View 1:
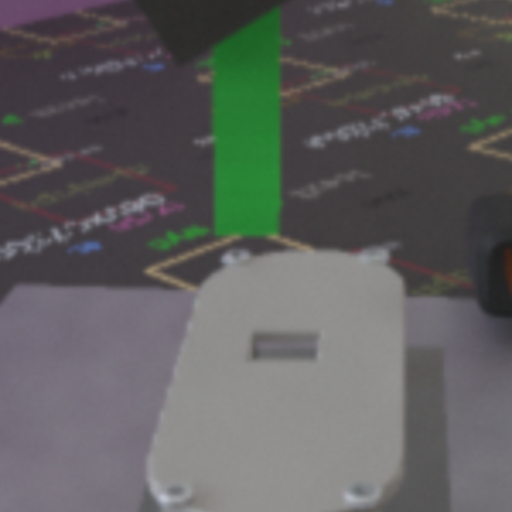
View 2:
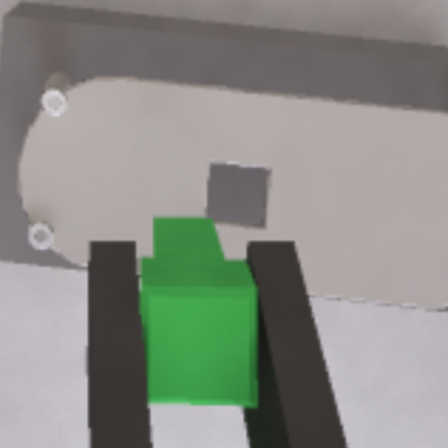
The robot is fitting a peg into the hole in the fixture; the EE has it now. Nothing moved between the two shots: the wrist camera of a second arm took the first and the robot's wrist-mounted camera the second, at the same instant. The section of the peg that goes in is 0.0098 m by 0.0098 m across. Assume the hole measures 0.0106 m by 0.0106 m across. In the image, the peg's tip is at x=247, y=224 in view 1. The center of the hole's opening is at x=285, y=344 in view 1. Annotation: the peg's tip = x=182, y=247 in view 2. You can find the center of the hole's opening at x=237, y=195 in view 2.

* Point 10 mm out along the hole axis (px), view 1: x=282, y=285
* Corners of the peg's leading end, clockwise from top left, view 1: x=216, y=215, x=277, y=214, x=278, y=234, x=215, y=235
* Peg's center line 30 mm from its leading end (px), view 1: x=245, y=31
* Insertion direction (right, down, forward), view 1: [0.04, 0.87, 0.49]
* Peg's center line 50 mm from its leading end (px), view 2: x=198, y=343
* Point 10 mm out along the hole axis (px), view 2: x=245, y=208
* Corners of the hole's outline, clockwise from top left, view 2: x=211, y=162, x=270, y=168, x=264, y=227, x=205, y=221
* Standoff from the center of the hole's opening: 16.0 mm
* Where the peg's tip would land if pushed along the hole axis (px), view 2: x=175, y=222
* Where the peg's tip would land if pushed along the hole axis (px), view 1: x=252, y=317
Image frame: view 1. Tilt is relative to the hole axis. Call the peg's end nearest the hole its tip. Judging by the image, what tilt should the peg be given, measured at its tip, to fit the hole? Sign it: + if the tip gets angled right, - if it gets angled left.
3°
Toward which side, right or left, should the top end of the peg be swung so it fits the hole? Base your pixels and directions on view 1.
left
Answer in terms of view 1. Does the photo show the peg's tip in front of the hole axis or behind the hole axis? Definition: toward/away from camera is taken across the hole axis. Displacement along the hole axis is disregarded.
Behind
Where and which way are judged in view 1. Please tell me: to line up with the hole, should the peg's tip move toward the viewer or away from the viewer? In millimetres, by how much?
Toward, 11.1 mm
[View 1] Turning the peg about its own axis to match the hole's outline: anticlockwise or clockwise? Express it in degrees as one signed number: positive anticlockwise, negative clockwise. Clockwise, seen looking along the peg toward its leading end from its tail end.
-6
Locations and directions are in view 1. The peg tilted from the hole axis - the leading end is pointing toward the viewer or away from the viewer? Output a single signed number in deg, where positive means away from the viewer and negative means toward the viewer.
-2
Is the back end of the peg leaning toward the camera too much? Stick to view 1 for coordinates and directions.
No
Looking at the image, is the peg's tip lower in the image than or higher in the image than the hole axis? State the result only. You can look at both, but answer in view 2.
Lower
